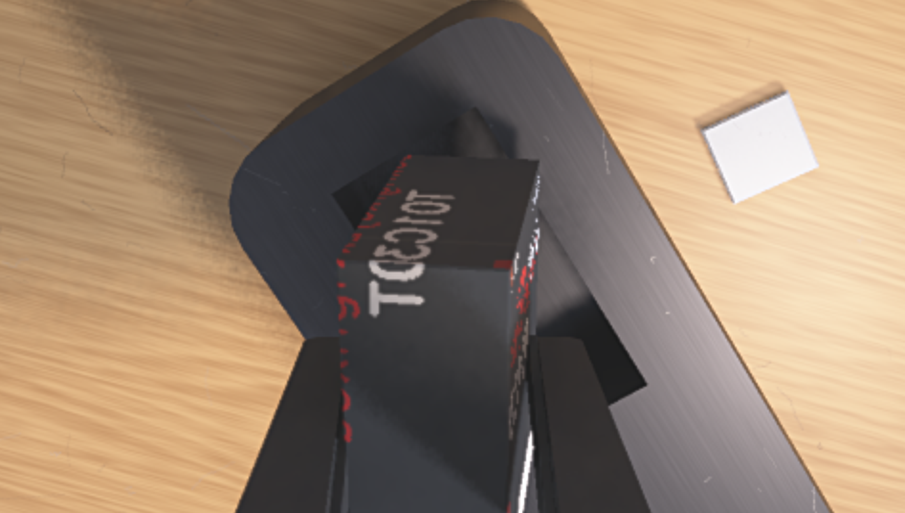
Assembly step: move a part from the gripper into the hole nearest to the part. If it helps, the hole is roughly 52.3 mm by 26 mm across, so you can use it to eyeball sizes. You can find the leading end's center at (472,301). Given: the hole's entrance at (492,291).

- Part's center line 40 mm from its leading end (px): (428,437)
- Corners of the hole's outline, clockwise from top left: (331,193), (476,106), (648,385), (507,460)
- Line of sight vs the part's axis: 25°
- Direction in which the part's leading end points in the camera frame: [0.16, -0.33, 0.93]
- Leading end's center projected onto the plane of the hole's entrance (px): (473,290)
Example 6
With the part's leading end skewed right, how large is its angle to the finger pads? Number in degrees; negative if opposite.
9
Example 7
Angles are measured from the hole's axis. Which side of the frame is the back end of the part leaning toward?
Left
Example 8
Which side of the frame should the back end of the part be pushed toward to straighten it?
Right
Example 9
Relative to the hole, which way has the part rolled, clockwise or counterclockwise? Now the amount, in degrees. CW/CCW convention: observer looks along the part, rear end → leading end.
Clockwise, 32°
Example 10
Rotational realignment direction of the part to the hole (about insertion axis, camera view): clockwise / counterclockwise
counterclockwise
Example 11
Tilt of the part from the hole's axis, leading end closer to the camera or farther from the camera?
Closer
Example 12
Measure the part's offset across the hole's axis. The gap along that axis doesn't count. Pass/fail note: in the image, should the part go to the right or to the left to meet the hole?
To the right
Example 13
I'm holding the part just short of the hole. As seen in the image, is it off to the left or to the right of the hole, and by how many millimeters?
To the left, 3.0 mm
